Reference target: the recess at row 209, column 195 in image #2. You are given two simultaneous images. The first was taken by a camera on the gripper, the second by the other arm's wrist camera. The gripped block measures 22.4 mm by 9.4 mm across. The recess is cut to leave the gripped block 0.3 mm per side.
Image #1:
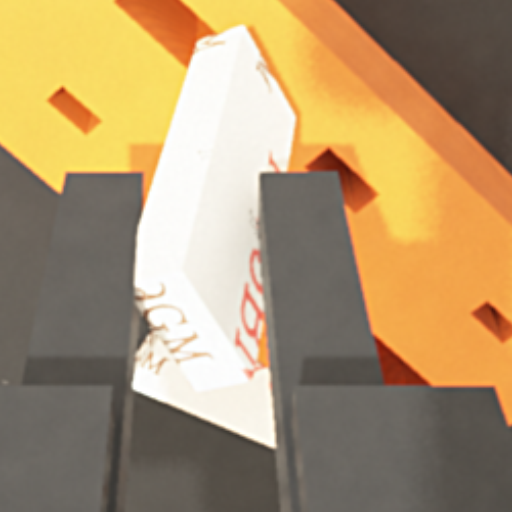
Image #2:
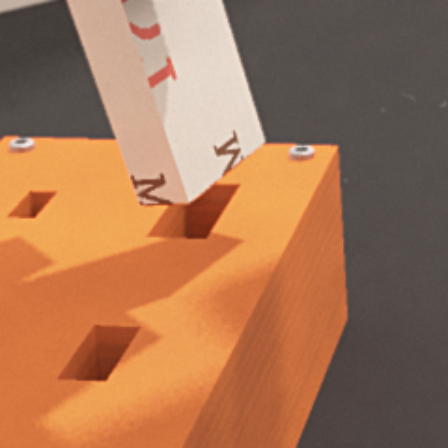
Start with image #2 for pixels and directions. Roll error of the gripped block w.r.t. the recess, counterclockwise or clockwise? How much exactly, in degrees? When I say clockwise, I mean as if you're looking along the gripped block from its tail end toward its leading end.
Clockwise, 18°
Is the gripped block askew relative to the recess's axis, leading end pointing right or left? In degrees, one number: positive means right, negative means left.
12
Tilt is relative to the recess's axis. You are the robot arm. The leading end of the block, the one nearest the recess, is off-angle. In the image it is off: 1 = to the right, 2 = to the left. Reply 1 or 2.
1
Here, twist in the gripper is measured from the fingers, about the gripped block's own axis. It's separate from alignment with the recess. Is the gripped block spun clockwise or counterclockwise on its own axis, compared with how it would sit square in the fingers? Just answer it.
Counterclockwise
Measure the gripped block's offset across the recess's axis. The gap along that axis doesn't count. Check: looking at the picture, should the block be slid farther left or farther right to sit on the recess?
Farther left
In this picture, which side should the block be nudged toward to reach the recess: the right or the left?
It should be nudged toward the left.
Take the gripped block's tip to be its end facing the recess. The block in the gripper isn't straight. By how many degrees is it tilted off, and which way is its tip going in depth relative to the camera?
4°, tip toward the camera
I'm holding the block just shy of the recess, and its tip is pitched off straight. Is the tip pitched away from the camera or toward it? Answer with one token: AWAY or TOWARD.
TOWARD
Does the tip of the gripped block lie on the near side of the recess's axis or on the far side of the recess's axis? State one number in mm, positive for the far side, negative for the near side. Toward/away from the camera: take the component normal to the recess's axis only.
-16
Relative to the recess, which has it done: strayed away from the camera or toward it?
toward
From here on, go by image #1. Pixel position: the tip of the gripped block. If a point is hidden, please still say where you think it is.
(247, 77)
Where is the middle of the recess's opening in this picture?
(171, 23)
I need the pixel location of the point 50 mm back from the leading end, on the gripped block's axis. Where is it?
(202, 274)
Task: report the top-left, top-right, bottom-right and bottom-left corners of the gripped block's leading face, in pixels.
(203, 40), (242, 27), (291, 114), (252, 125)
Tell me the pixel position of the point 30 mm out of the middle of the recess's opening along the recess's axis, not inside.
(163, 95)
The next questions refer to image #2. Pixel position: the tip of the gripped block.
(204, 175)
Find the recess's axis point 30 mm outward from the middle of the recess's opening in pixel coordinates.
(176, 33)
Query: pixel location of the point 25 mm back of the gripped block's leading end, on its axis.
(153, 20)
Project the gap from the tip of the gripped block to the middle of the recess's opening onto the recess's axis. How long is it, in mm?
12 mm
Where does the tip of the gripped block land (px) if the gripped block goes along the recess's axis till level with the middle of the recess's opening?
(212, 247)
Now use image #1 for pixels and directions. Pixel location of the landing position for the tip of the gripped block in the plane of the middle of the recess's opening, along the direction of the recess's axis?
(246, 49)
